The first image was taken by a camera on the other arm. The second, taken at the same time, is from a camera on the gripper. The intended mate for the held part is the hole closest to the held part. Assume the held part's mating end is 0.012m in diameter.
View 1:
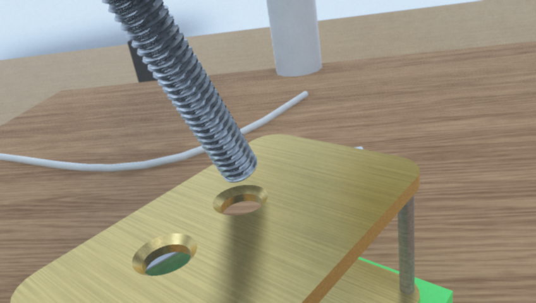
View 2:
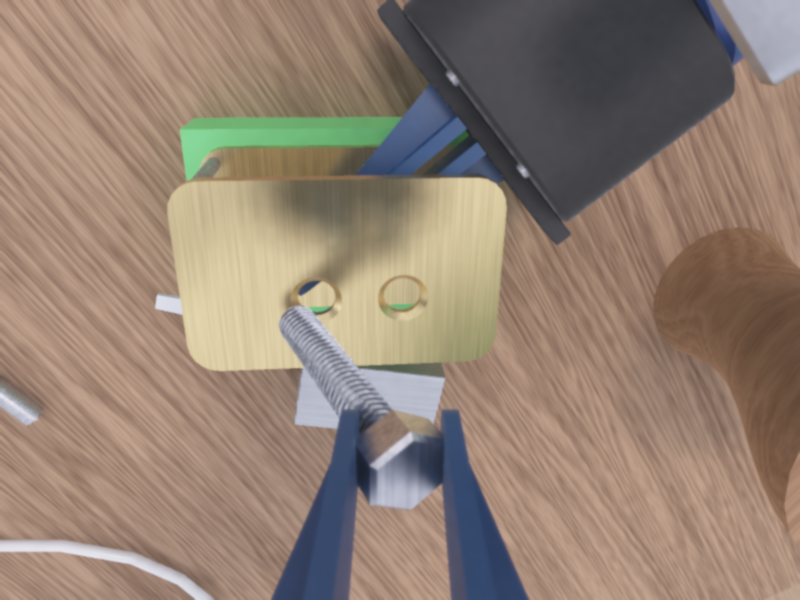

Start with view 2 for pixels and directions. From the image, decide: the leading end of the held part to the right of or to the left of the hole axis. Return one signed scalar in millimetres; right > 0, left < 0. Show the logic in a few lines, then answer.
Tip at (296, 321), hole at (316, 300)
Gap along the axis ≈ 6.0 mm
Pushed straight in, it lands at (297, 313)
Its miss has a component of 17.8 px left
Scale that way ≈ 3.14 px/mm
Offset = 17.8 / 3.14 = 5.7 mm
Answer: -5.7
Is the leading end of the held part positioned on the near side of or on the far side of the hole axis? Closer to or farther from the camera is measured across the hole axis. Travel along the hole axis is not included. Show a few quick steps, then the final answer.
View 2: tip at (296, 321), hole at (316, 300)
View 1: tip at (240, 168), hole at (240, 199)
Let g be the gap along the axis, d the offset away from view 2's camera, and s the offset to the right in view 2
s ≈ -5.7 mm
In view 2 it looks 7.1 mm out along the axis: 0.42 g + 0.91 d + 0.03 s = 7.1
In view 1 it looks 8.9 mm out along the axis: 0.86 g + 0.43 d - 0.28 s = 8.9
Solving: g = 5.8 mm, d = 5.3 mm
Answer: far side
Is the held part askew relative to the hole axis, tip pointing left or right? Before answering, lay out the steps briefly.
Tip at (296, 321)
50 mm back along its center line: (359, 405)
If it were straight, that would be at (283, 414)
The difference has a component of 74.4 px right
At about 4.08 px/mm, that's 74.4 / 4.08 = 18.2 mm
Its back end leans asin(18.2 / 50) = 21° that way, so its tip points left
Answer: left
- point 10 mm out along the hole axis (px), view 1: (234, 169)
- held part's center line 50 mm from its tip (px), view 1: (150, 26)
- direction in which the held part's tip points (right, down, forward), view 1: [0.38, 0.68, 0.63]
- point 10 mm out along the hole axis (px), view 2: (315, 314)
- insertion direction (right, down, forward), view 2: [-0.09, -0.42, 0.90]
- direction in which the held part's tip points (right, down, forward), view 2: [-0.45, -0.39, 0.80]
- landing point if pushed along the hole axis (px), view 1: (244, 185)
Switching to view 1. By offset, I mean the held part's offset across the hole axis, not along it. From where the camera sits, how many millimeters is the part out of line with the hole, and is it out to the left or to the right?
1.9 mm, to the right
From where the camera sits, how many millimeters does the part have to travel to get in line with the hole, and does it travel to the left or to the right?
1.9 mm, to the left
